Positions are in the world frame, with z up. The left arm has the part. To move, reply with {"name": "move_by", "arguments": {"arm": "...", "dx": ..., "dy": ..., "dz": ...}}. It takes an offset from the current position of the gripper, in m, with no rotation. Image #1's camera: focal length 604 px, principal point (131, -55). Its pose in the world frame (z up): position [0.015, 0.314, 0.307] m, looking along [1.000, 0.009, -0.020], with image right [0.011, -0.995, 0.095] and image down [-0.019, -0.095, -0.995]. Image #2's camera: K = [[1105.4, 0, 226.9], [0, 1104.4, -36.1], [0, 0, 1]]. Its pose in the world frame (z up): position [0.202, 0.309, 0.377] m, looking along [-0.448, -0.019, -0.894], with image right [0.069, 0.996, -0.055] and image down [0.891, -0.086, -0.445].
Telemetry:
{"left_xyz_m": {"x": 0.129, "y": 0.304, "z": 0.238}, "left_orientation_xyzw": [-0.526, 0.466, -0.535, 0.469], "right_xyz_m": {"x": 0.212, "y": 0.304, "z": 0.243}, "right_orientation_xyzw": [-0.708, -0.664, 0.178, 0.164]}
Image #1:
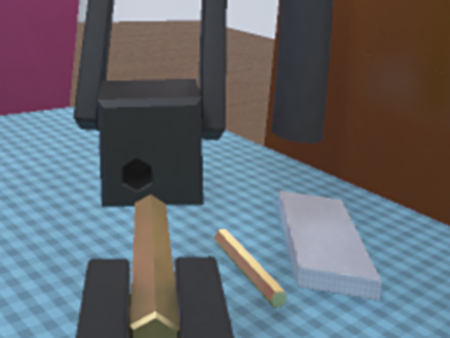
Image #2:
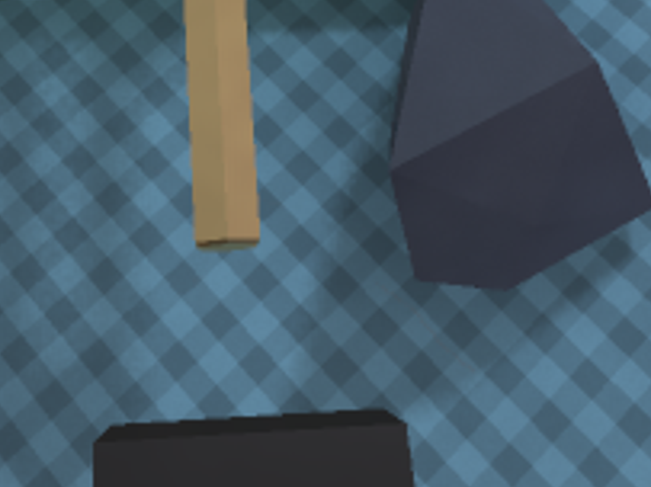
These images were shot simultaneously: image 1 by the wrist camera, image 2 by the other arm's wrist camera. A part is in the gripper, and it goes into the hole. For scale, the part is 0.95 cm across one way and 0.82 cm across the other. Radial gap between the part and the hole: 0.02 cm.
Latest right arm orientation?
[-0.708, -0.664, 0.178, 0.164]

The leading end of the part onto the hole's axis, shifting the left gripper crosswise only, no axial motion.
{"name": "move_by", "arguments": {"arm": "left", "dx": 0.000, "dy": 0.004, "dz": -0.001}}
